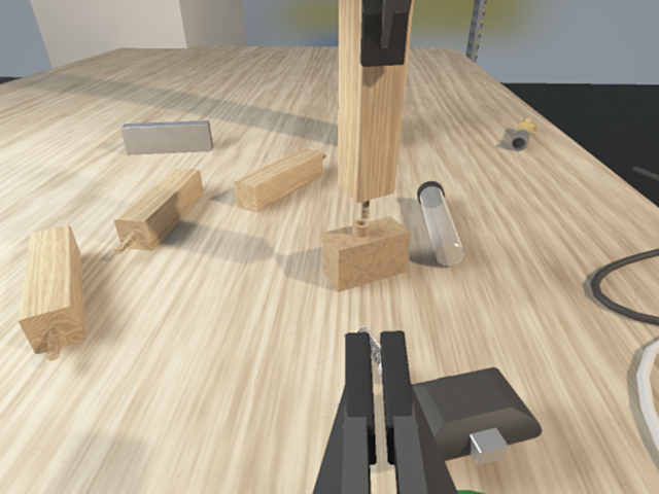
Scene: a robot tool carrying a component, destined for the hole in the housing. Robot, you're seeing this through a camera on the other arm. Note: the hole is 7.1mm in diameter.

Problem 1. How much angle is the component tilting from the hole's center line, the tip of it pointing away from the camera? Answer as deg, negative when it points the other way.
7
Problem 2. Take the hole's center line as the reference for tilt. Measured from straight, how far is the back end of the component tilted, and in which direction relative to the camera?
7°, toward the camera
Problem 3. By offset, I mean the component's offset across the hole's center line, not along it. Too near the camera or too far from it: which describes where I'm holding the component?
Too near the camera.
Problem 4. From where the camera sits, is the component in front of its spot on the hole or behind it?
in front
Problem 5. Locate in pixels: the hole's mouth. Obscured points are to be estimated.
(361, 222)
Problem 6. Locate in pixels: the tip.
(364, 217)
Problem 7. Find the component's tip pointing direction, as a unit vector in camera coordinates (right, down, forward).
[0.01, 0.77, 0.64]
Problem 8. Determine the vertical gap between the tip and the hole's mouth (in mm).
8.5 mm
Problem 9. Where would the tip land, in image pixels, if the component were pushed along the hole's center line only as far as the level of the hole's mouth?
(363, 228)
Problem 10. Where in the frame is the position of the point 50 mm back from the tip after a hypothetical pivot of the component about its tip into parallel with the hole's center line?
(367, 145)
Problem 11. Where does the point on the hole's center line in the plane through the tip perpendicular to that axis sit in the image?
(361, 212)
